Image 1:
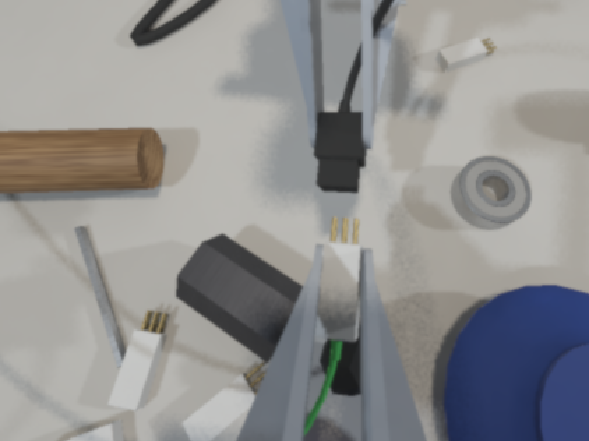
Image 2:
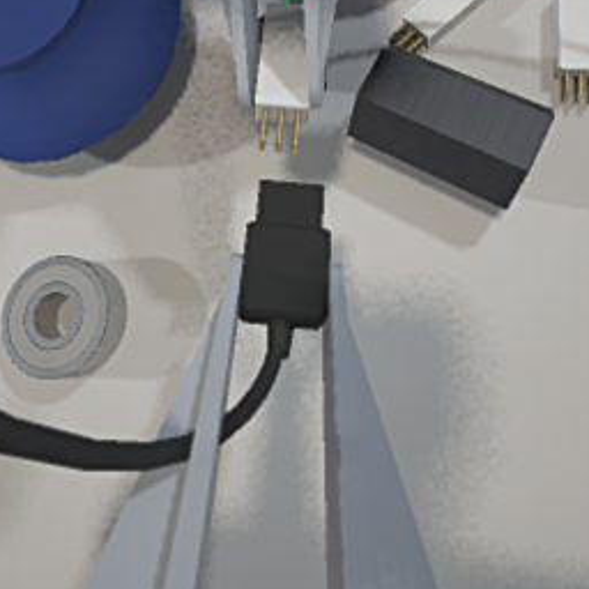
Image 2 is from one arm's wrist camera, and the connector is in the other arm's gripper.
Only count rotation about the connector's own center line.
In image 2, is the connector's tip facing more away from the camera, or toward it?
toward
